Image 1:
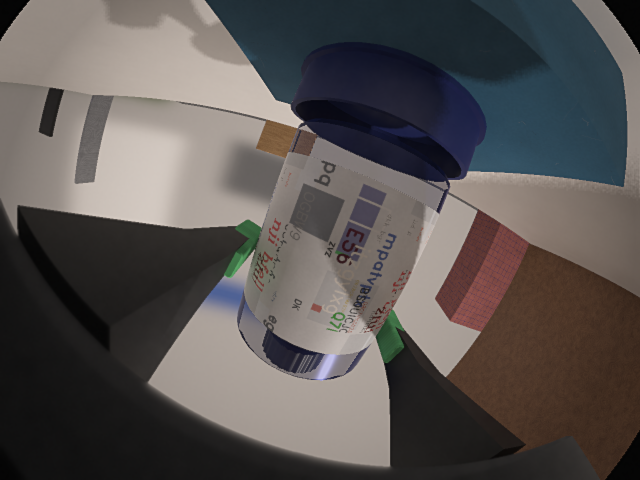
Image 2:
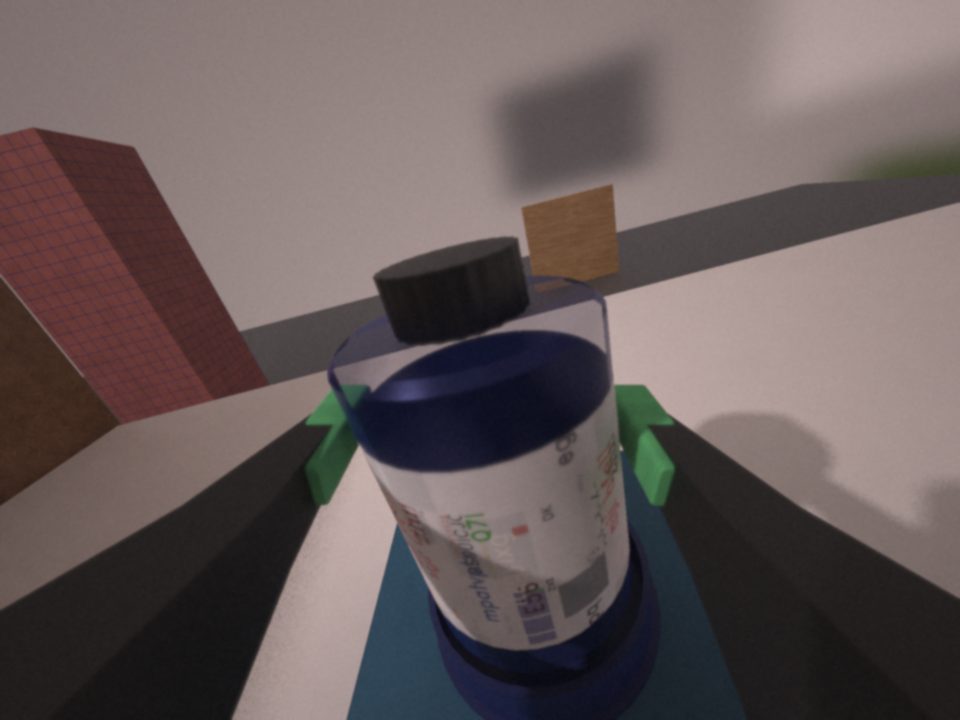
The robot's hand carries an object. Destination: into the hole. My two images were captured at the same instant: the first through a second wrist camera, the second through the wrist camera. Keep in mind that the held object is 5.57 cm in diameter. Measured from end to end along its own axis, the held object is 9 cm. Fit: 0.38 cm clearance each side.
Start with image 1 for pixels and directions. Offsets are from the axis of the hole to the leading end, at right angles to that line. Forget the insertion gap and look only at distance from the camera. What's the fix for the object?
Move it away from the camera.

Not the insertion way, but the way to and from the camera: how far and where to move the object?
3 mm farther from the camera

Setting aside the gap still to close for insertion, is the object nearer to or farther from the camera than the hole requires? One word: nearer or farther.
nearer

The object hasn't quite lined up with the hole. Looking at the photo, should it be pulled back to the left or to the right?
It should be pulled back to the left.

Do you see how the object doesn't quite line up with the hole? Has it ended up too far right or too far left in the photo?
It's ended up too far right.

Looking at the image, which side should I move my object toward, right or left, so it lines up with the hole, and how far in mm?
Left, 1 mm
